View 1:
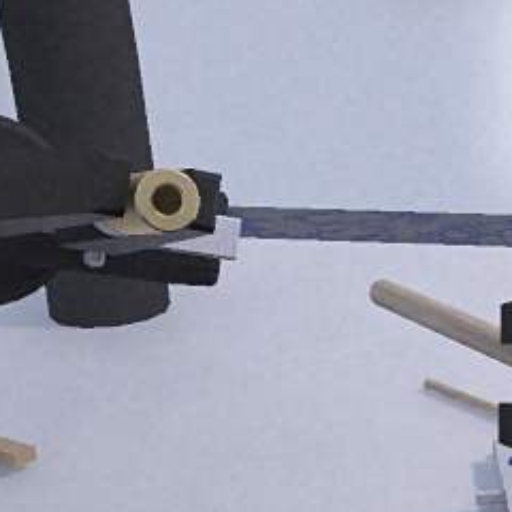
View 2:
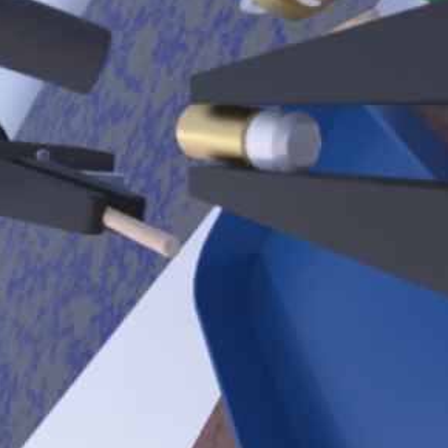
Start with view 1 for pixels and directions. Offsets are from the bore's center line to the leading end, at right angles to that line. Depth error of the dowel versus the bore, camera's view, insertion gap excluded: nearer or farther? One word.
farther
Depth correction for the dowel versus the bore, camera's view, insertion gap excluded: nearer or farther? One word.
nearer
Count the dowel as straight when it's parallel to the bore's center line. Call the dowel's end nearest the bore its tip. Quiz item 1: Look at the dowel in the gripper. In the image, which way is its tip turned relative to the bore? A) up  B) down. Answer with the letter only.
A
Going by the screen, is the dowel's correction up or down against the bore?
The correction is up on the screen.
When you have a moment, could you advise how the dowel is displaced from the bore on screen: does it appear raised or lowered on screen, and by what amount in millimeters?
Lowered, 16.5 mm
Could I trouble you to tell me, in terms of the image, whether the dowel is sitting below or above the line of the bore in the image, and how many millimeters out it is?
Below, 16.5 mm
